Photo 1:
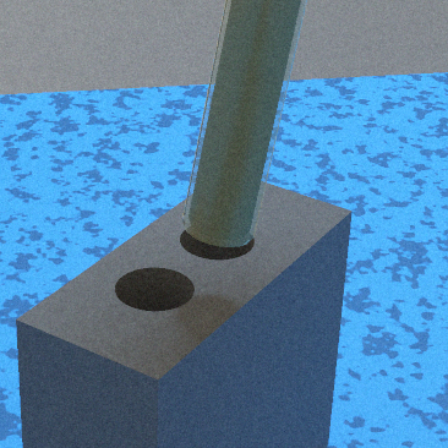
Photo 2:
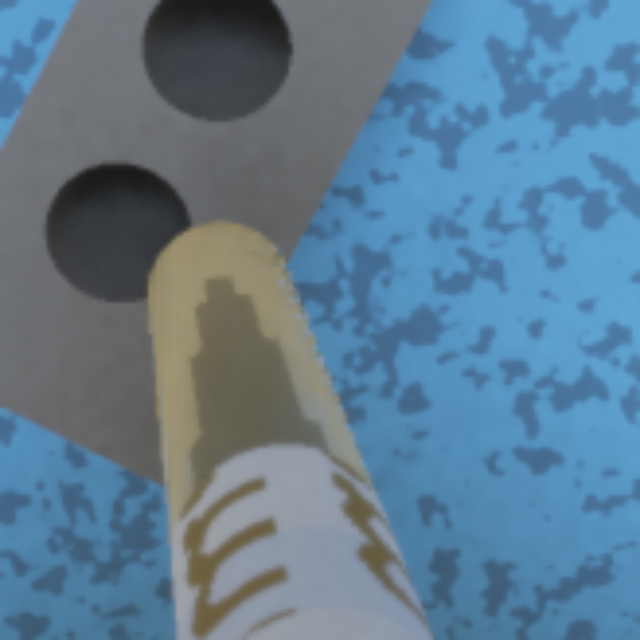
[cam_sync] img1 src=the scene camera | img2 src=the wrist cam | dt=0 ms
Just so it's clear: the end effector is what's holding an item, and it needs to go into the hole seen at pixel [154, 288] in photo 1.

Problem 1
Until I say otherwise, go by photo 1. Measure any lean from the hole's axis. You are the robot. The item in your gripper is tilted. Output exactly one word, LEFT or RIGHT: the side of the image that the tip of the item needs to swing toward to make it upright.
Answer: RIGHT
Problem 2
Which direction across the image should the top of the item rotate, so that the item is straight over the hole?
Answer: Left
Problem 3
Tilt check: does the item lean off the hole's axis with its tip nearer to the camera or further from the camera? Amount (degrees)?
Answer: 6° nearer
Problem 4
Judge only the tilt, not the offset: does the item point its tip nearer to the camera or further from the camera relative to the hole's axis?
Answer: nearer
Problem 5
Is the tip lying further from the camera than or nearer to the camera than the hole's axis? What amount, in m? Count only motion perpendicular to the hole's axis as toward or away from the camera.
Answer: 0.001 m nearer
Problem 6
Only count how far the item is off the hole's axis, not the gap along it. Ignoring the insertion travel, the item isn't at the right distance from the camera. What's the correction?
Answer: Move it farther from the camera.
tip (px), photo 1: (217, 232)
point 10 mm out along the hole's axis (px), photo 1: (155, 233)
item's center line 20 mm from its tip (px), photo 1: (243, 108)
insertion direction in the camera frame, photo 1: [-0.04, 0.86, 0.51]
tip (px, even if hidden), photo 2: (219, 289)
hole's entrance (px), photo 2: (118, 233)
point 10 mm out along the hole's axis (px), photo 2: (101, 277)
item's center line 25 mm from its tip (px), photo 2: (242, 386)
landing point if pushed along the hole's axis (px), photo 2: (230, 239)
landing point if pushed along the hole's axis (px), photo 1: (214, 294)
